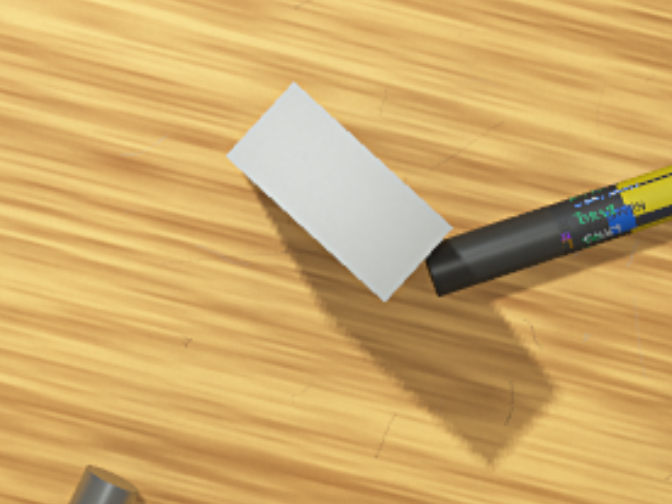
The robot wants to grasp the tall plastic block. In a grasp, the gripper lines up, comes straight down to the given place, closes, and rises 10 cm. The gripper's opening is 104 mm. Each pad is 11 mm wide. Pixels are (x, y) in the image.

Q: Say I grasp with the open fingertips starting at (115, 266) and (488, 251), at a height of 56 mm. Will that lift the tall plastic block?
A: No
